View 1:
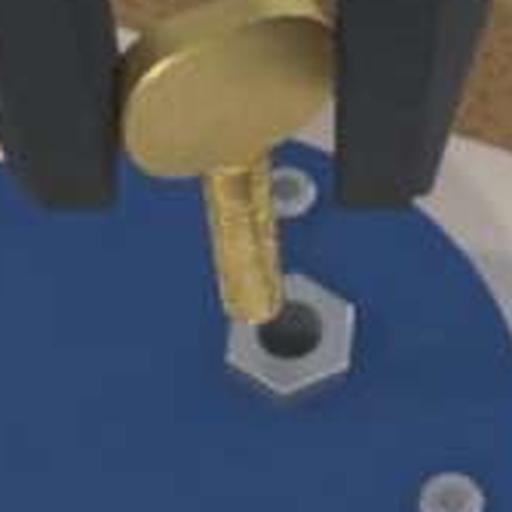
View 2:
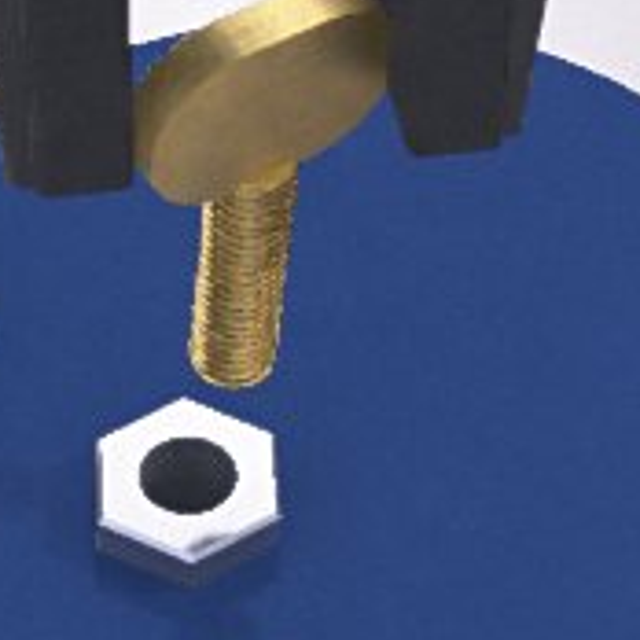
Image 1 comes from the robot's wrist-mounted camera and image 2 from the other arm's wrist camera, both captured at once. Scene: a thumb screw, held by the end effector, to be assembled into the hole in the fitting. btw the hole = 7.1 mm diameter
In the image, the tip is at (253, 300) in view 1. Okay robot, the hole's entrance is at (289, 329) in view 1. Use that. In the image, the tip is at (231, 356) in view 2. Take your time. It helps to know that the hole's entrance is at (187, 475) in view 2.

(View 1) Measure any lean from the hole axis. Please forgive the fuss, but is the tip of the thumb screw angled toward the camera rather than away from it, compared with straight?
Yes

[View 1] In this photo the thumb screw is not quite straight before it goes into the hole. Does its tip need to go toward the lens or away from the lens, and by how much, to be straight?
Away from the lens, 4°

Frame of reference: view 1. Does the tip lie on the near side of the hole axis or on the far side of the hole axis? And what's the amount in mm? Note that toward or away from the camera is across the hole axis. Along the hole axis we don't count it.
Near side, 2 mm

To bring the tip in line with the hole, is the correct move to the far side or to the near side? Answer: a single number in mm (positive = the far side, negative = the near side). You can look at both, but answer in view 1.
2

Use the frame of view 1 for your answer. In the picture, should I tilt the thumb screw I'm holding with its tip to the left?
Yes

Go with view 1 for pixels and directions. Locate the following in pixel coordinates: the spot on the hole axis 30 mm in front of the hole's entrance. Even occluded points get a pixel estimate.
(280, 140)

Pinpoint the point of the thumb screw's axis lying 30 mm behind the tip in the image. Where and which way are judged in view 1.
(221, 63)

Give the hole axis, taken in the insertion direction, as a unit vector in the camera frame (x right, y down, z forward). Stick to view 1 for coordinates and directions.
[0.02, 0.34, 0.94]

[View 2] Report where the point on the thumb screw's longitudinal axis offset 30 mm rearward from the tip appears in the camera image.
(264, 63)

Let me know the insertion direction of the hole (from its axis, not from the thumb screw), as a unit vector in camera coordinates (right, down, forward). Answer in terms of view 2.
[-0.06, 0.72, 0.69]

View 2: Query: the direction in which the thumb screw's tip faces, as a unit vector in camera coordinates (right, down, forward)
[-0.10, 0.68, 0.73]

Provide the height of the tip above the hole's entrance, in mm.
9 mm

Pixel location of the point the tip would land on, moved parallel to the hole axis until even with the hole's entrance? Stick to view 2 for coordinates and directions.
(228, 443)

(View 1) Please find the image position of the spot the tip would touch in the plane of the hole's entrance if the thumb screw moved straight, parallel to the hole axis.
(258, 350)
